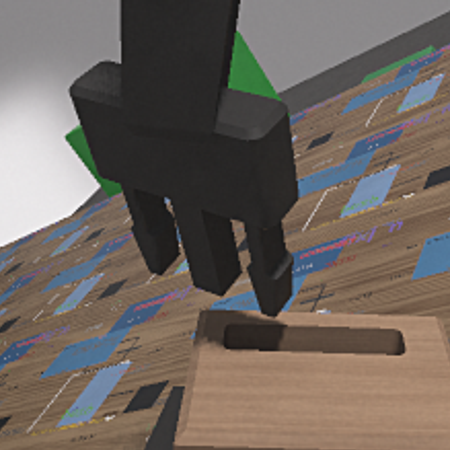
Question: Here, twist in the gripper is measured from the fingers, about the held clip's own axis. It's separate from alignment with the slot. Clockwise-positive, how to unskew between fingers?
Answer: -33.2°
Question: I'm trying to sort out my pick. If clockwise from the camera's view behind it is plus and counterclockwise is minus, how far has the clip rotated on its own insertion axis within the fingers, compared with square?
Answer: 33.2°
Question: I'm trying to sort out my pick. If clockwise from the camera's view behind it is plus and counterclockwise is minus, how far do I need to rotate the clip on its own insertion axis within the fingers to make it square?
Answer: -33.2°
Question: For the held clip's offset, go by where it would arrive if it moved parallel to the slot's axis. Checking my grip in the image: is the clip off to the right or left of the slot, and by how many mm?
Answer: Left, 16.0 mm
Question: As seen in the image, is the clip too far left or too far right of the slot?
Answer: Too far left
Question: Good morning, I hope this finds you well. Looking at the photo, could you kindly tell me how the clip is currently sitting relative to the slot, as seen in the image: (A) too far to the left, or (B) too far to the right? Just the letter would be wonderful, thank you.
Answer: A
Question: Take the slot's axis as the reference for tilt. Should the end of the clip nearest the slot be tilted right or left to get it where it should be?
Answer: left
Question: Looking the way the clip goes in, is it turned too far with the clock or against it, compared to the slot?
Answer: With it
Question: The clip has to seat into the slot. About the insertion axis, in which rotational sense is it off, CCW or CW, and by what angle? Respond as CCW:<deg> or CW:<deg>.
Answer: CW:30.4
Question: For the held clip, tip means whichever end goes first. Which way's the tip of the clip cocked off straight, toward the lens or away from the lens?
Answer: Away
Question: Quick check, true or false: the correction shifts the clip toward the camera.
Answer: True
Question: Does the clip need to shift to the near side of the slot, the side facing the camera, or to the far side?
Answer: near
